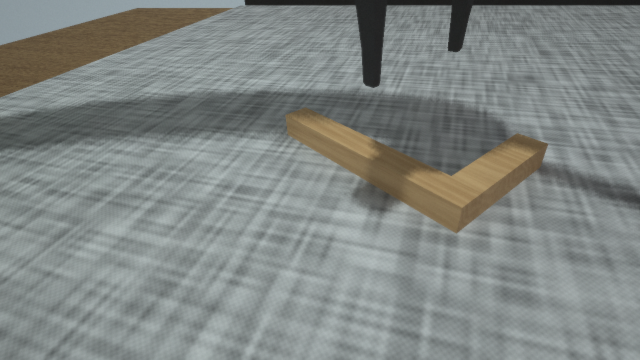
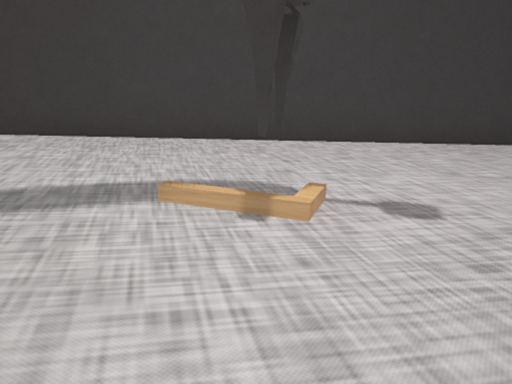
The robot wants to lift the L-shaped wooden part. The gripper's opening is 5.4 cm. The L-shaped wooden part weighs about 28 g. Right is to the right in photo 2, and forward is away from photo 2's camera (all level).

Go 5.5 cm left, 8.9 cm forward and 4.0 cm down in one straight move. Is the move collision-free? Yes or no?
Yes
